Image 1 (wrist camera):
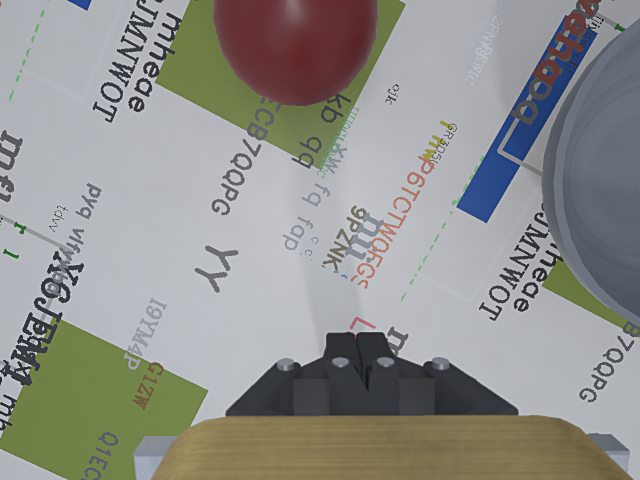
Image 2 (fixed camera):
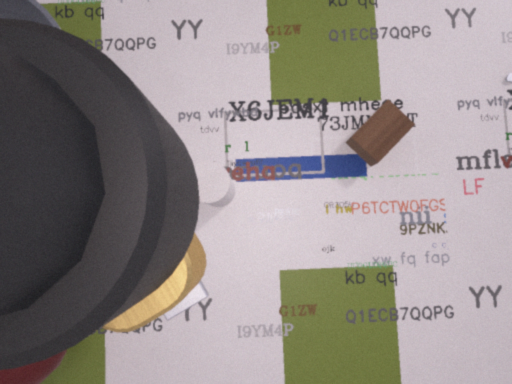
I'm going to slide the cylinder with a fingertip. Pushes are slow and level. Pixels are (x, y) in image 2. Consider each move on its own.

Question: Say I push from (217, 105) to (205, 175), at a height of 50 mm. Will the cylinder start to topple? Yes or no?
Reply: Yes

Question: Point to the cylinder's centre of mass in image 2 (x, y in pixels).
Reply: (214, 186)

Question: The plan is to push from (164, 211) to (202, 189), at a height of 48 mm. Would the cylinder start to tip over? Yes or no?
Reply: Yes
